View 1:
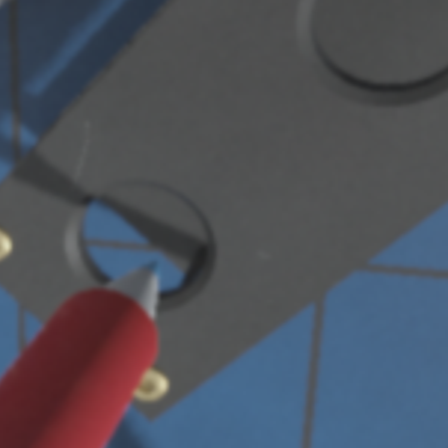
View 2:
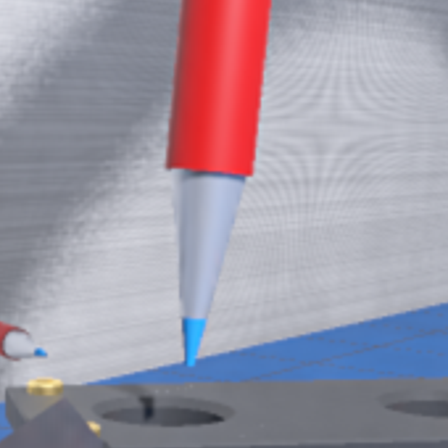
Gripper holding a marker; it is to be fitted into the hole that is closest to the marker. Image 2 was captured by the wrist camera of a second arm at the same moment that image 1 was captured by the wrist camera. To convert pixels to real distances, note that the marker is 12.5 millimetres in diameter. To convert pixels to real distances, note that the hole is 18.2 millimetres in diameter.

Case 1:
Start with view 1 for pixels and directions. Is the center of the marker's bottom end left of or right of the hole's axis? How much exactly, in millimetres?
3.0 mm right
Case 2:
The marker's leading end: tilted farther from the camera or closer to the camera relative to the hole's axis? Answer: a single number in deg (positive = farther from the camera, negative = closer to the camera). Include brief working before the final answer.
If it were straight, the marker would be seen about 28° from end-on
It's seen about 22° from end-on
Its tail end leans 28 - 22 = 6° closer to the camera, so its leading end points farther from the camera
Answer: 6
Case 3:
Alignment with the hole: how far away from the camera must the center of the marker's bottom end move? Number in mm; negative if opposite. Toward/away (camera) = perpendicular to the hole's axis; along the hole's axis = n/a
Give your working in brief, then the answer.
View 1: leading end at (154, 264), hole at (138, 248)
View 2: leading end at (189, 365), hole at (162, 410)
Let g be the gap along the axis, d the offset away from view 1's camera, and s the offset to the right in view 1
s ≈ 3.0 mm
In view 1 it looks 0.9 mm out along the axis: 0.47 g + 0.89 d - 0.02 s = 0.9
In view 2 it looks 6.5 mm out along the axis: 0.98 g - 0.1 d - 0.18 s = 6.5
Solving: g = 6.9 mm, d = -2.6 mm
Answer: 2.6
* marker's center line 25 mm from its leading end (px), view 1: (108, 330)
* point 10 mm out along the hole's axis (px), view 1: (120, 277)
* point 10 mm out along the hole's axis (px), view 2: (164, 342)
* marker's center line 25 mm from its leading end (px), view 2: (207, 189)
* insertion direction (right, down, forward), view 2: [-0.01, 0.98, 0.18]
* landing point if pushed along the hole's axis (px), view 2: (188, 413)
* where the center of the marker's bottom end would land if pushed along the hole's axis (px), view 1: (166, 244)
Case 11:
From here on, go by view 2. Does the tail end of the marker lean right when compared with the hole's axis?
yes
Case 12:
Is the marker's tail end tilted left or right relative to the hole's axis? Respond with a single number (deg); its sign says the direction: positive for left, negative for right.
-4
